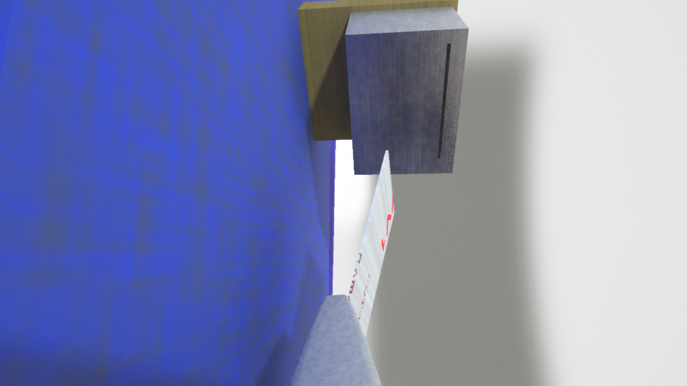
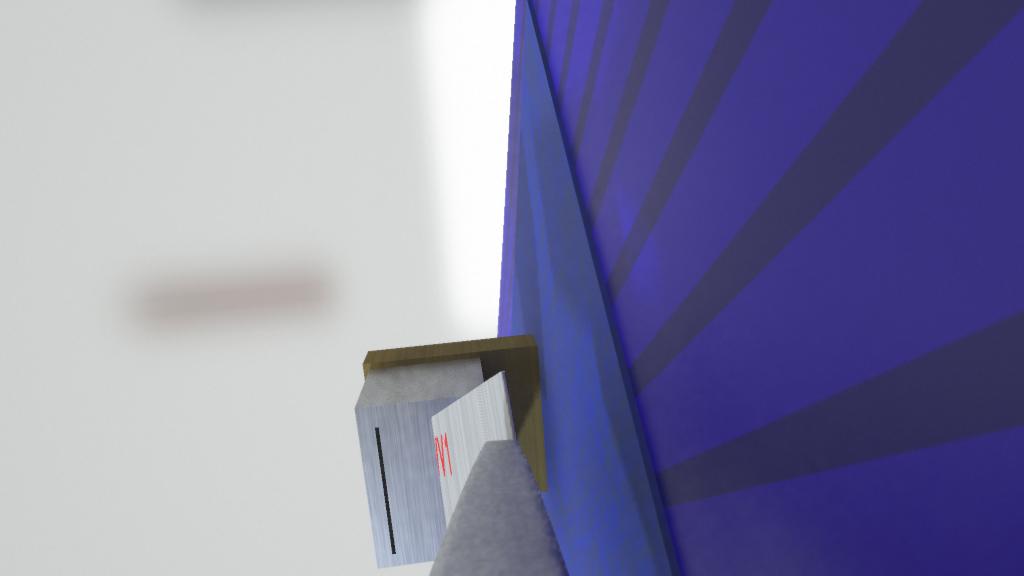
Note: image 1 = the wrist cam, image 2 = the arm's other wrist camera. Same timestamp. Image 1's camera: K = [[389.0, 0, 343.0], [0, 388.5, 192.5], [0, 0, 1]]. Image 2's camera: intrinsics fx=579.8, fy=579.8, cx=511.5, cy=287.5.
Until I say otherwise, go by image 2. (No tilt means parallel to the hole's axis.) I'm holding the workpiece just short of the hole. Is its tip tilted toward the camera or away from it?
Away from the camera.
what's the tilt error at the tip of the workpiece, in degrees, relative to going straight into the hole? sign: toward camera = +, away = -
-31°
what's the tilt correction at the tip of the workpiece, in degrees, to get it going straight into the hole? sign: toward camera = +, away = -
+31°
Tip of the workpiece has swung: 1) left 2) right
1
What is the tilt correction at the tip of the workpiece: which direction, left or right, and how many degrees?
Right, 8°
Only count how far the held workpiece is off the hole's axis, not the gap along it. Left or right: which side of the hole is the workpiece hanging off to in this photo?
right
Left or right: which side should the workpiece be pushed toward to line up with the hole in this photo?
left
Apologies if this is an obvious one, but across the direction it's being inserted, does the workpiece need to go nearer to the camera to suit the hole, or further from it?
further
